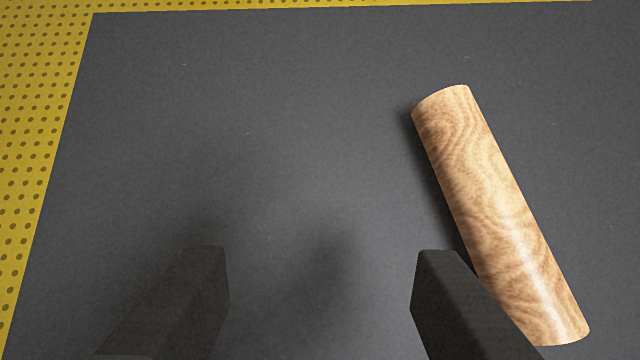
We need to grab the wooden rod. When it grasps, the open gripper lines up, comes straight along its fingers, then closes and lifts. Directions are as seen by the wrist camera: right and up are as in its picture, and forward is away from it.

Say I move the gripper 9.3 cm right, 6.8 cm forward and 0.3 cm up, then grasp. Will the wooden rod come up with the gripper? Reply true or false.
true
